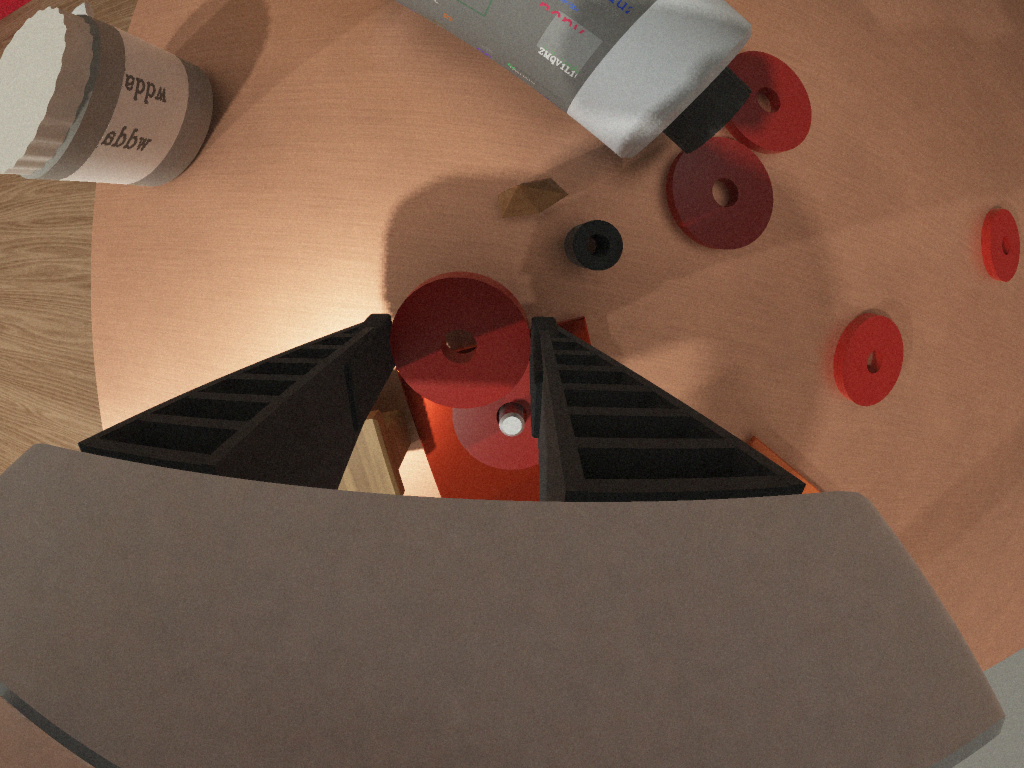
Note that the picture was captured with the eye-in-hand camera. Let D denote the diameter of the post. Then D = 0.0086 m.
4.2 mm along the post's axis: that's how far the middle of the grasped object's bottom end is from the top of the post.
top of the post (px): (511, 425)
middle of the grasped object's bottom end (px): (462, 337)
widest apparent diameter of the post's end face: 19 px
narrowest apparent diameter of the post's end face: 18 px
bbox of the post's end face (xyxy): [502, 416, 521, 434]
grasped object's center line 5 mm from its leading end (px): (460, 343)
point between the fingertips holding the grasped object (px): (460, 342)
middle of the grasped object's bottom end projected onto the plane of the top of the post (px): (463, 335)
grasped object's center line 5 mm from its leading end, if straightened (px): (460, 340)

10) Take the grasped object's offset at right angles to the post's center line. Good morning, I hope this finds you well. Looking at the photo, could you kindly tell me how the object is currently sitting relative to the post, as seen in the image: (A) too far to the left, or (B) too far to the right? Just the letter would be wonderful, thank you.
A

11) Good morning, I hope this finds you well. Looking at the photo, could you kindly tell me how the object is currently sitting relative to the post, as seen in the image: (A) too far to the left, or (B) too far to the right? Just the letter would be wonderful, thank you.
A

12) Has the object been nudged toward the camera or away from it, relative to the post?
Toward it

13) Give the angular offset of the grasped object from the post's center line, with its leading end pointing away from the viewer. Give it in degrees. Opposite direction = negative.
-11.2
